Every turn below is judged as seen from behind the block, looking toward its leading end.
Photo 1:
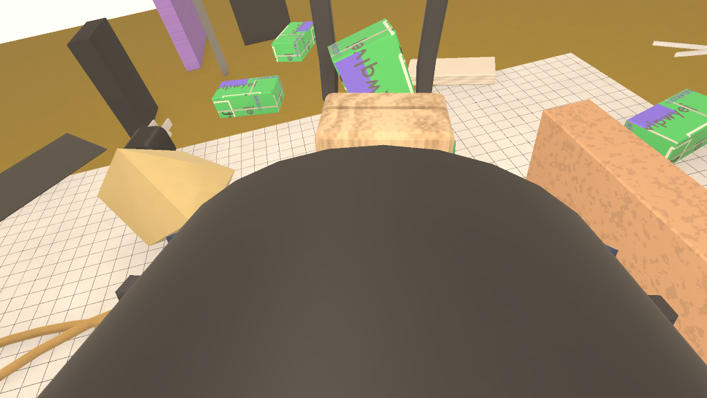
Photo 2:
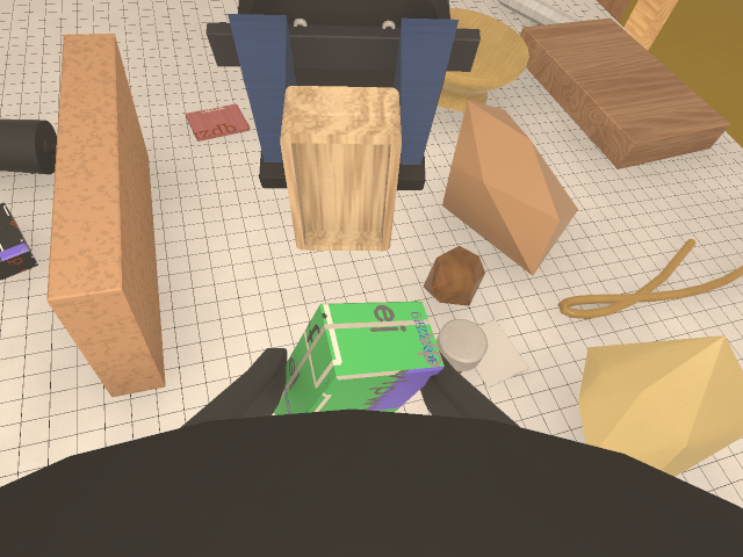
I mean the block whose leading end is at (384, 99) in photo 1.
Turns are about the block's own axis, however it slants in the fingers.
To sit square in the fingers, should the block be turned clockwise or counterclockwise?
counterclockwise
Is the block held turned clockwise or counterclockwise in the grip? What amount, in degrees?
20° clockwise
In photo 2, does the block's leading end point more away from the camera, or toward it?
away
